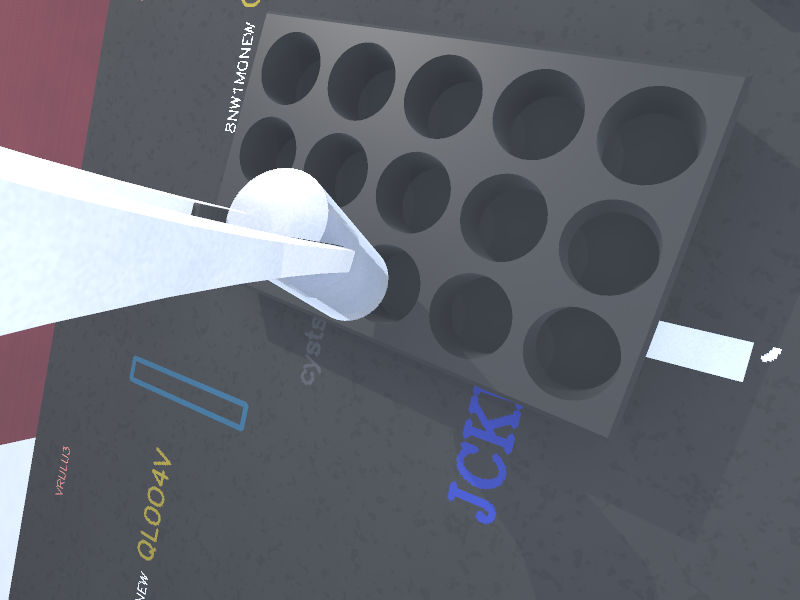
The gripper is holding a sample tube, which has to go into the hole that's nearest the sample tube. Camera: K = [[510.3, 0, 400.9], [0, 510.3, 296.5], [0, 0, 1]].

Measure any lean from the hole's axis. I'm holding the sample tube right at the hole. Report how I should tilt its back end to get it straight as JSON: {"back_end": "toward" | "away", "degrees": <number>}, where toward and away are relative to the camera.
{"back_end": "away", "degrees": 9}
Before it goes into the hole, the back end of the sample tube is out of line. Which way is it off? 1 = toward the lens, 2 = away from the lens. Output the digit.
1
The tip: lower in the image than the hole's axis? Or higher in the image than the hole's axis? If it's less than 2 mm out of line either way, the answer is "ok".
ok
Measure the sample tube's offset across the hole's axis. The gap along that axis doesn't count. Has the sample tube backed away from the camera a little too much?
Yes
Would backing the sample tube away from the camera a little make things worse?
Yes
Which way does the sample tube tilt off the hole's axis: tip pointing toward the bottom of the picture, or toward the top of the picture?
down
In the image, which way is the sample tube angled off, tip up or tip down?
Tip down
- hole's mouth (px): (383, 284)
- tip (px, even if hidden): (350, 282)
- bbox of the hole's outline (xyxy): [348, 244, 420, 324]
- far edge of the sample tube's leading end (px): (318, 278)
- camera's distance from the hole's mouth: 18.9 cm
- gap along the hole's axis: 20 mm
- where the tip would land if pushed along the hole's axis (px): (377, 284)
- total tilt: 17 degrees
